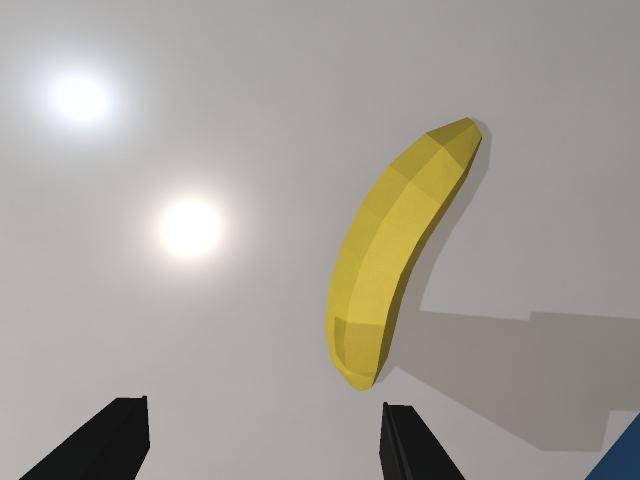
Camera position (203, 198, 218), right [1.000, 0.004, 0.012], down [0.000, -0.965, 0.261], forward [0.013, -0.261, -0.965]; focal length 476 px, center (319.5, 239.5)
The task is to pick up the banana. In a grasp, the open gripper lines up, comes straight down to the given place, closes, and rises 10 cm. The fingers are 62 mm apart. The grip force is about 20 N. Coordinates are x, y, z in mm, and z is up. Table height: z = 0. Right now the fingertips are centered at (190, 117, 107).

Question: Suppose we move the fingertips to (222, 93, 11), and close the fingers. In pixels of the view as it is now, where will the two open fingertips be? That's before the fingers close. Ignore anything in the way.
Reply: (289, 336) and (419, 340)

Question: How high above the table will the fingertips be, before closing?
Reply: 11 mm

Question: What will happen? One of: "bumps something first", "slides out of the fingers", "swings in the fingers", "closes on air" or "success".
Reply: success
